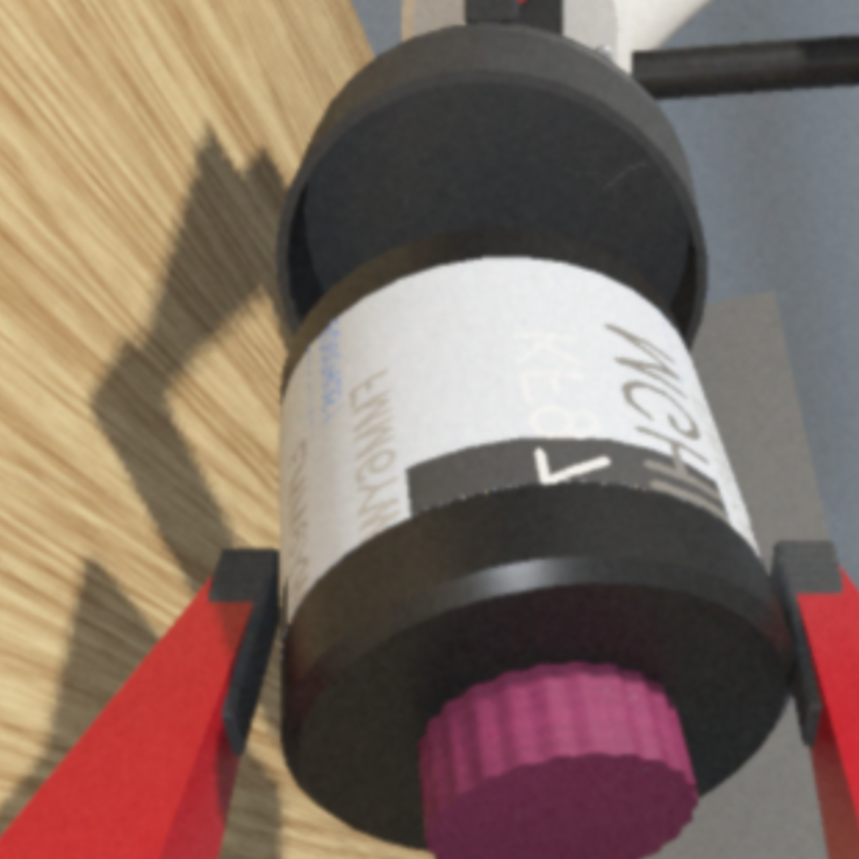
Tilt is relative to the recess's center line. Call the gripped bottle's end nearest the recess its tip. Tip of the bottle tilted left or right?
Left
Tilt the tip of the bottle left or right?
Right
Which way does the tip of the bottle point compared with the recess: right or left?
Left
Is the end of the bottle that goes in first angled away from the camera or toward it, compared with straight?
toward
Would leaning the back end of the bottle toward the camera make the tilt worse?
No
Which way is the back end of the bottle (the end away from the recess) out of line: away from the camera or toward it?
Away from the camera
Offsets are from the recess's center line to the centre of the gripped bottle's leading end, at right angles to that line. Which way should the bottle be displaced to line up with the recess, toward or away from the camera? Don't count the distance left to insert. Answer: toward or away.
toward
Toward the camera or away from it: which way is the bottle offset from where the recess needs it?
Away
